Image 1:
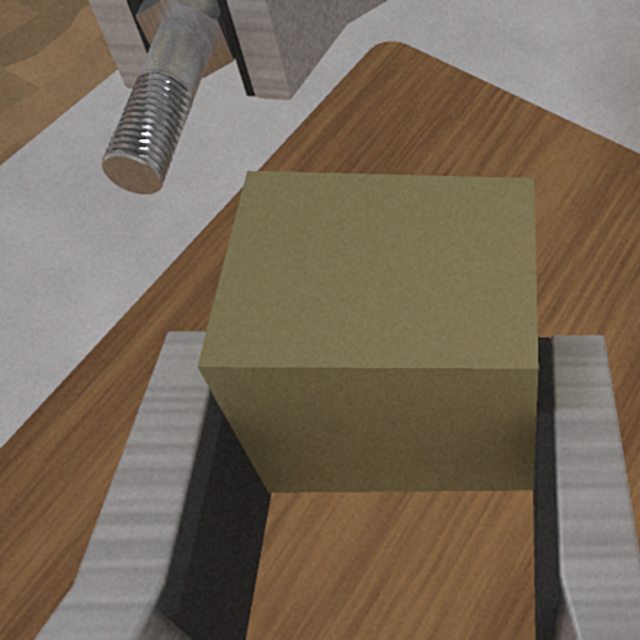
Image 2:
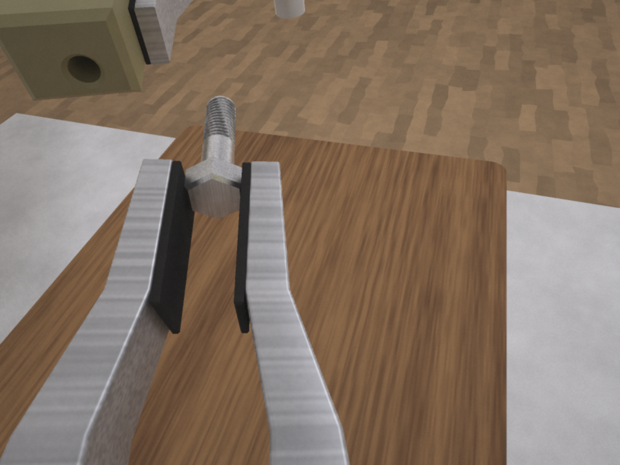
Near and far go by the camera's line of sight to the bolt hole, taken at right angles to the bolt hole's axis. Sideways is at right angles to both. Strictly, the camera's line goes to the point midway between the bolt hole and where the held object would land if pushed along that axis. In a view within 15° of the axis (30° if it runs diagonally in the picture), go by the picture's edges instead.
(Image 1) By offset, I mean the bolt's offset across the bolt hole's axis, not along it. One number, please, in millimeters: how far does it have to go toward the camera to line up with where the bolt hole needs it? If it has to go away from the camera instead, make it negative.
+17.6 mm
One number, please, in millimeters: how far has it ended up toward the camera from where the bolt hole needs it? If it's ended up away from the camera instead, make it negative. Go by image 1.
-17.6 mm
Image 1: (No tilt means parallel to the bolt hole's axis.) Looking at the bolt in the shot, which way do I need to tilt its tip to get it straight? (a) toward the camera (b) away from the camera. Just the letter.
a
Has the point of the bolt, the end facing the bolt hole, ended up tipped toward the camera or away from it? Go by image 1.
Away from it
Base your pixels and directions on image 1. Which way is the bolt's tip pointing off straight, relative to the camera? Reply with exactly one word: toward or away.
away
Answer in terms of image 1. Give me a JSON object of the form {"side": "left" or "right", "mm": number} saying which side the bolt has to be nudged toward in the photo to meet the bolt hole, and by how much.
{"side": "right", "mm": 33.3}
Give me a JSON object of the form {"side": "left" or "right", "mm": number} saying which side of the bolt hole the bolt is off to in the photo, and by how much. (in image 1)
{"side": "left", "mm": 33.3}
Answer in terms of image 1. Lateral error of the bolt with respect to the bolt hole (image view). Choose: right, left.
Left
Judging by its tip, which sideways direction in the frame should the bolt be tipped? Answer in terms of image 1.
Right
